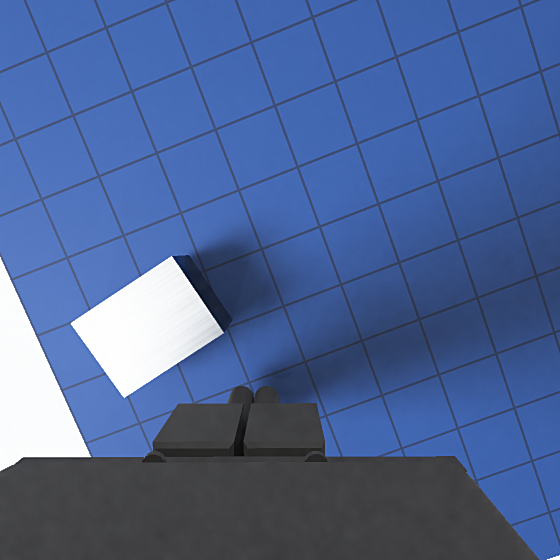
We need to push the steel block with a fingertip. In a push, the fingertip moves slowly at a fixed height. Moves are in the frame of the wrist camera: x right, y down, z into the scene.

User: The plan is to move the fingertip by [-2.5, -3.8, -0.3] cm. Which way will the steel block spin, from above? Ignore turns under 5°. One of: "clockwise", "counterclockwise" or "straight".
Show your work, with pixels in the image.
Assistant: The push goes from [254, 407] to [183, 302].
In the image, it goes mostly up.
The center of mass is at [158, 321].
The push's line passes right of the center of mass.
Pushing up, right of the center of mass, turns it counterclockwise.
Answer: counterclockwise
